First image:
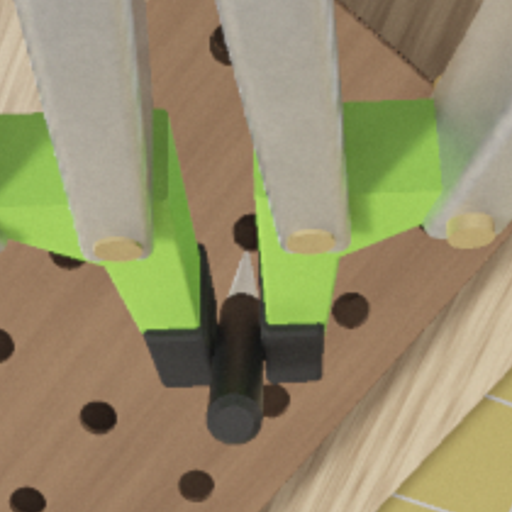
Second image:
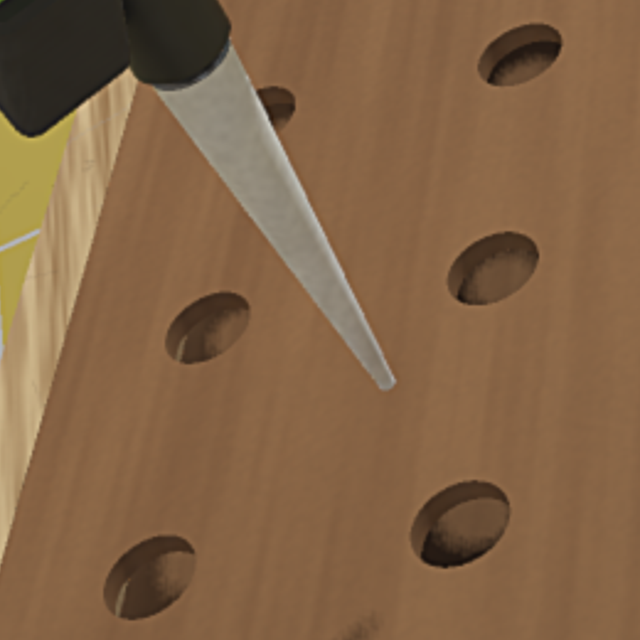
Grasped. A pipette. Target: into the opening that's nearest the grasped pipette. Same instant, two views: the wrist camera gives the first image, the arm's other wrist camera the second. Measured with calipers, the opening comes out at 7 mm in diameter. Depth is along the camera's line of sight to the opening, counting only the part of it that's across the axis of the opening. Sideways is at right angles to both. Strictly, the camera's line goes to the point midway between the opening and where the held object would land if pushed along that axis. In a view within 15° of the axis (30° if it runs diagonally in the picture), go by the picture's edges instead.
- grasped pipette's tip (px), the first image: (246, 255)
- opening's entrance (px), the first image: (252, 233)
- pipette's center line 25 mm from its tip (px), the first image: (242, 303)
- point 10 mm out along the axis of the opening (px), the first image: (251, 248)
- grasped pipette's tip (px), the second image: (387, 383)
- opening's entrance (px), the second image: (459, 523)
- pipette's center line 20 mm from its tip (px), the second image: (251, 161)
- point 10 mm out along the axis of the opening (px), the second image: (399, 424)
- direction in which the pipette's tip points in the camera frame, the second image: [0.41, 0.73, 0.54]
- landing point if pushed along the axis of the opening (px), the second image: (467, 515)
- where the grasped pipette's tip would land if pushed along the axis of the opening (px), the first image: (248, 234)
